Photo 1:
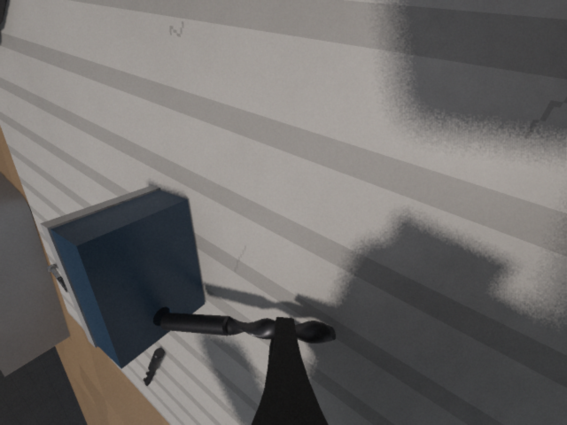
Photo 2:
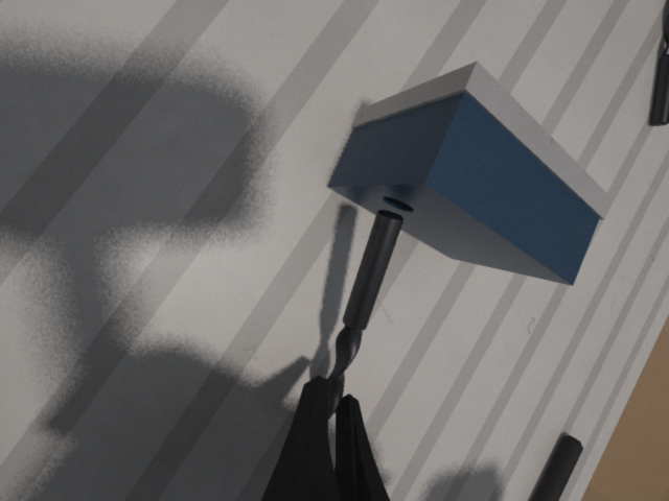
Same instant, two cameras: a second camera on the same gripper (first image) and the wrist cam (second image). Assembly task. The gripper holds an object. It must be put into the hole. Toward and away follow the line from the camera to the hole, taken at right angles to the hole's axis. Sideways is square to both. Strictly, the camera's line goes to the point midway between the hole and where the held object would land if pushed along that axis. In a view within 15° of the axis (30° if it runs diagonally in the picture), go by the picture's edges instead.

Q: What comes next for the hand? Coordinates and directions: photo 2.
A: Swing the object's back end 5.1° to the left and 20.5° nearer to the camera, pivoting on its leading end. Move the object 0.7 mm further from the camera. Then guide it straight in.
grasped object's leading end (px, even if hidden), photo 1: [166, 321]
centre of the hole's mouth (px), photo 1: [162, 316]
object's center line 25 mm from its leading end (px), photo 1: [220, 325]
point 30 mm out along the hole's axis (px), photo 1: [218, 355]
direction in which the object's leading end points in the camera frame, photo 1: [-0.90, 0.11, 0.43]
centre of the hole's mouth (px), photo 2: [397, 204]
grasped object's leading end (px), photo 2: [391, 213]
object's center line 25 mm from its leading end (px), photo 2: [358, 311]
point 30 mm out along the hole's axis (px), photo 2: [343, 328]
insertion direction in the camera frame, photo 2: [0.41, -0.91, 0.07]
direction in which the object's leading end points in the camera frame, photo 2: [0.27, -0.92, -0.27]
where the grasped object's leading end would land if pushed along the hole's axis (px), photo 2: [395, 203]
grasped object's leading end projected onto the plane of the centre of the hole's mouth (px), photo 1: [162, 318]
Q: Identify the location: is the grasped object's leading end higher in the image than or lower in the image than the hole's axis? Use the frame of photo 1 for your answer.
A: lower
